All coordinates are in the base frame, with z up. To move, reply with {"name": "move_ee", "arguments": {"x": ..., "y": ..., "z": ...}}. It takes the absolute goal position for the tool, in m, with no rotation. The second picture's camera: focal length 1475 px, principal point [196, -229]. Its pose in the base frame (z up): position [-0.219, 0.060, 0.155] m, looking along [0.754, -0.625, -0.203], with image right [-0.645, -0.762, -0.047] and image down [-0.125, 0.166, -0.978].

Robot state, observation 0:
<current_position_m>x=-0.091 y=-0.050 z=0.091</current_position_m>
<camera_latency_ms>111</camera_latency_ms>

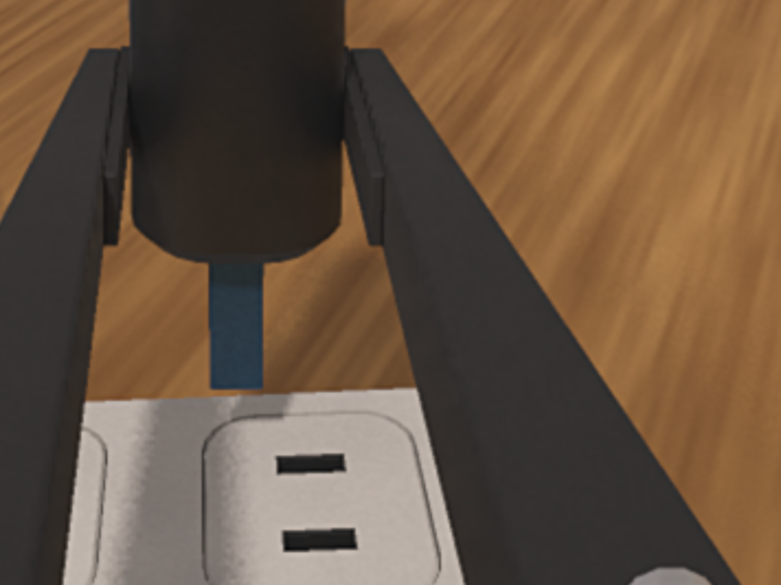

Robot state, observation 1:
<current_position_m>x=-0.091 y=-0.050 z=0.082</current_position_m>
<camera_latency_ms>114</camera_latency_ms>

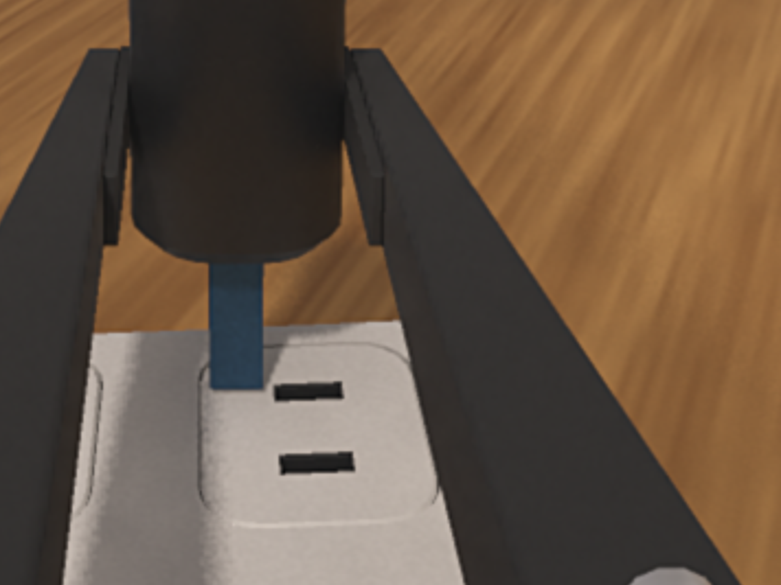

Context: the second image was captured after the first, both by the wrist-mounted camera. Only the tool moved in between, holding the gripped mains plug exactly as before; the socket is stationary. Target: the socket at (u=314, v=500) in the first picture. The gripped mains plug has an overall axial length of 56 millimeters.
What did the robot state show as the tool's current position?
x=-0.091 y=-0.050 z=0.082
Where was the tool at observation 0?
x=-0.091 y=-0.050 z=0.091
